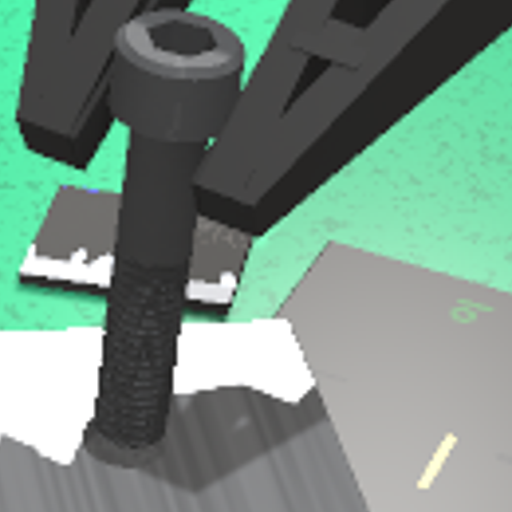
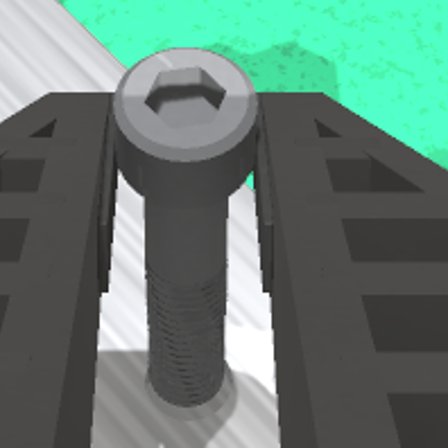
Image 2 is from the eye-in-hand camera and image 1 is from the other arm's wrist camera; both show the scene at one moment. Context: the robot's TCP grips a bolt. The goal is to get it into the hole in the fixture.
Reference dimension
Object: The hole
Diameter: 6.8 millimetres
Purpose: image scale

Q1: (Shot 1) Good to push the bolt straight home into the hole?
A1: Yes. It's lined up and straight, so slide it straight in.
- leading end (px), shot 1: (129, 425)
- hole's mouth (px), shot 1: (124, 439)
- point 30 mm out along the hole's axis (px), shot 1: (168, 112)
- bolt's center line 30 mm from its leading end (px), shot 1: (174, 97)
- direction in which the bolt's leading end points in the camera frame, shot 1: [-0.13, 0.87, 0.47]
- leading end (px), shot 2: (186, 374)
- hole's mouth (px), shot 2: (188, 380)
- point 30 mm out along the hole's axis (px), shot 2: (188, 151)
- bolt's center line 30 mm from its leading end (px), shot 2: (185, 142)
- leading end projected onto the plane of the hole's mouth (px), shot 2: (186, 382)
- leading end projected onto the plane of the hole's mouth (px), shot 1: (127, 438)
